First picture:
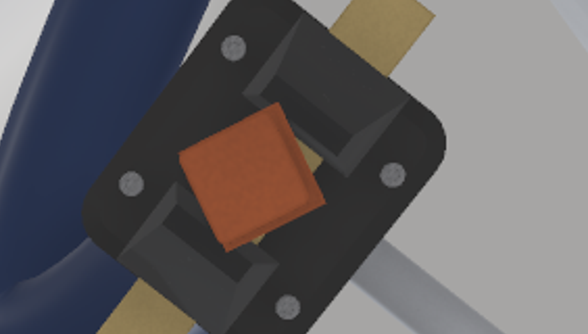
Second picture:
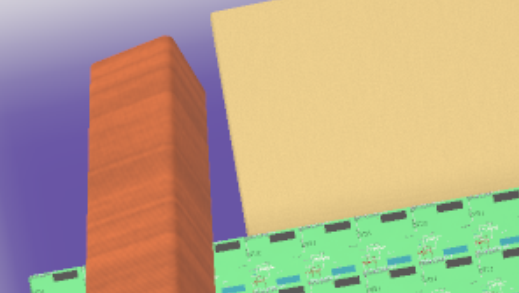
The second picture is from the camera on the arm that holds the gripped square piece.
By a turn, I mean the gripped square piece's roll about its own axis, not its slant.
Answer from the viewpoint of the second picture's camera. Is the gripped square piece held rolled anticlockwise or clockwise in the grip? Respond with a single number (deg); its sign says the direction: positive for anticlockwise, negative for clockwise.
26
